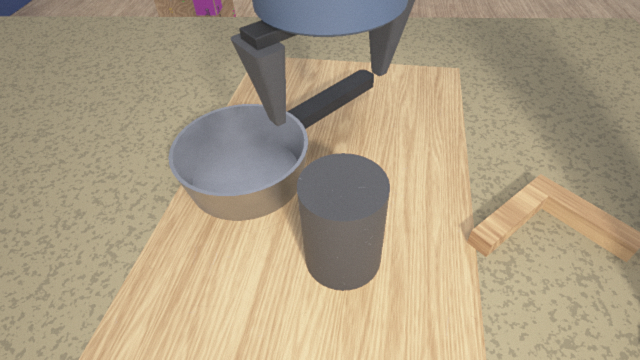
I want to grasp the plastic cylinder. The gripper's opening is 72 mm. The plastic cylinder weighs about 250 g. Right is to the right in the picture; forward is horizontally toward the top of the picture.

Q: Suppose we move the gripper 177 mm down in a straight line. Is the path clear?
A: No.
